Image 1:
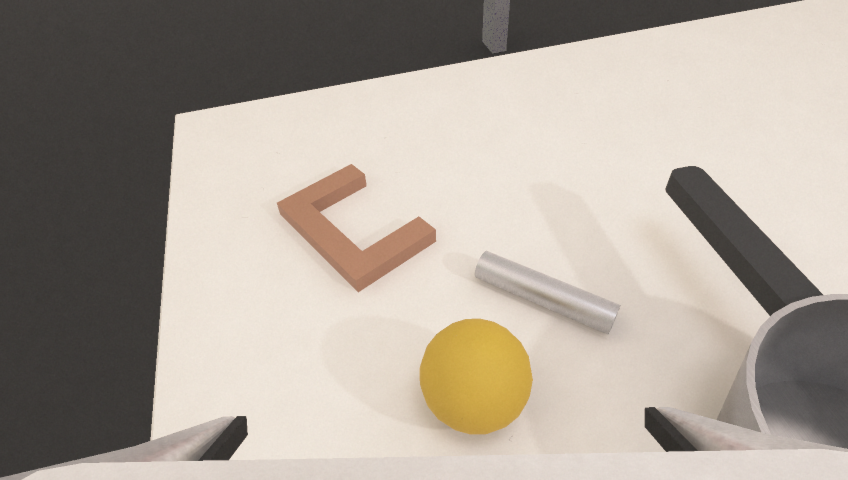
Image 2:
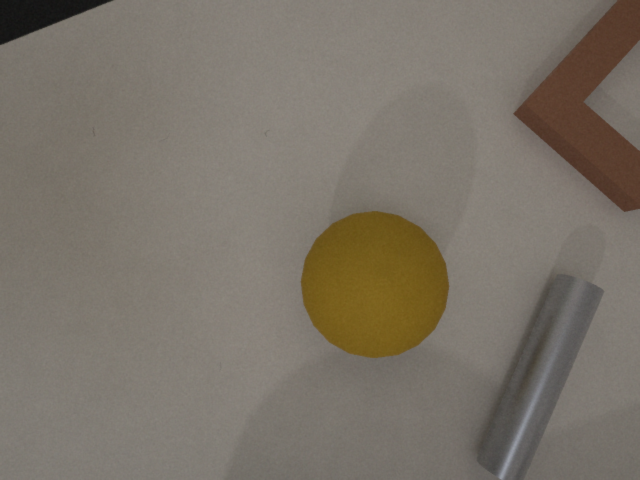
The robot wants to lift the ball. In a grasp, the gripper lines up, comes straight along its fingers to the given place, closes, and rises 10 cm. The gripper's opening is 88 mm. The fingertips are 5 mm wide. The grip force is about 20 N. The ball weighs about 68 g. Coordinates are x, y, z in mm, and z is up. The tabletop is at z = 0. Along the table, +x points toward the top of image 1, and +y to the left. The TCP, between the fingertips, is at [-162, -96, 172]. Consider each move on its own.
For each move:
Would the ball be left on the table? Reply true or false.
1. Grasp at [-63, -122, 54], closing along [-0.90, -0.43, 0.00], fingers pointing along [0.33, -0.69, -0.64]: true
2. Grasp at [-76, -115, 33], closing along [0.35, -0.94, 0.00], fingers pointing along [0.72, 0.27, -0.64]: false
